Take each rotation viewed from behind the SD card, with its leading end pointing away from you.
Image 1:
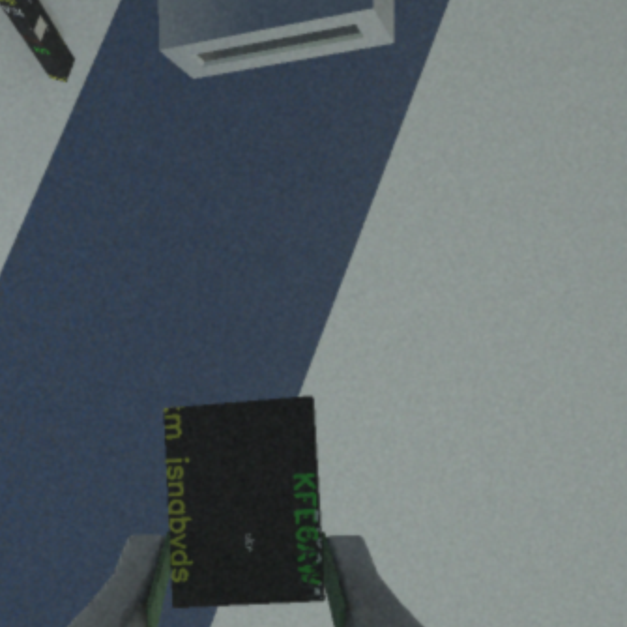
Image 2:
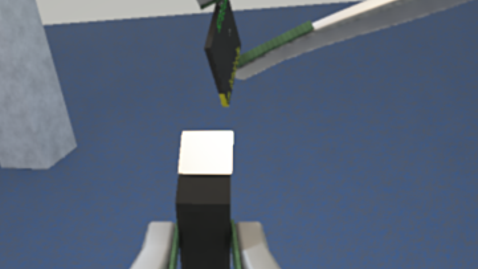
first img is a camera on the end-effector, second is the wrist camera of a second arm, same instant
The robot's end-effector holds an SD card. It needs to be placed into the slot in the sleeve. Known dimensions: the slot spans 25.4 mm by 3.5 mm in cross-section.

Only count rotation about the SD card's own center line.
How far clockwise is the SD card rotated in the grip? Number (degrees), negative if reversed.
-10.7
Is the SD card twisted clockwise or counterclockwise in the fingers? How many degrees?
10.7° counterclockwise
